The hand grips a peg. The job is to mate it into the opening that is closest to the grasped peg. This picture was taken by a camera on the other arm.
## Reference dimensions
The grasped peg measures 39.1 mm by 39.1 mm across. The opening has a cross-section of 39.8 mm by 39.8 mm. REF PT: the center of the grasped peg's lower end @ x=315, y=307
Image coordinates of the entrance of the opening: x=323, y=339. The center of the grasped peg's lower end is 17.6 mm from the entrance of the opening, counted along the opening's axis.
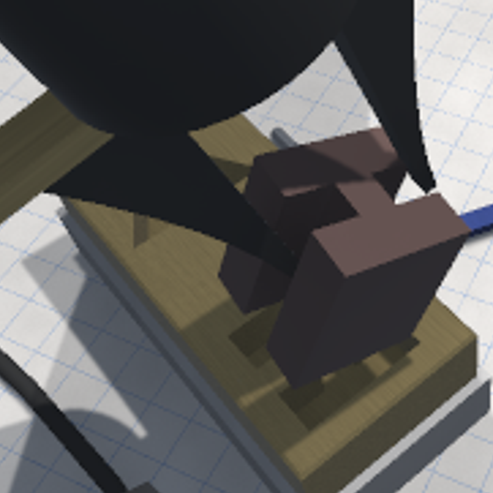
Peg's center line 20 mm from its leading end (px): x=336, y=261

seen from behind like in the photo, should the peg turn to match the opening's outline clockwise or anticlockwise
anticlockwise

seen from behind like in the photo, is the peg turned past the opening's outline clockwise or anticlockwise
clockwise
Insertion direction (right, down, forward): [0.02, 0.61, 0.79]
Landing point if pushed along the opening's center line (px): x=323, y=339

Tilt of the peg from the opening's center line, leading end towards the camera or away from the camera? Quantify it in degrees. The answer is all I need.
2° towards
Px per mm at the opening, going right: 3.5
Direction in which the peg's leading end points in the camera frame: [-0.36, 0.67, 0.65]

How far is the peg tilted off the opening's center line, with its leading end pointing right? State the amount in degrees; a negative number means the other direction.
-23

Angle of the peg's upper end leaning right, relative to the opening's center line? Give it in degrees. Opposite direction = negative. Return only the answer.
+23
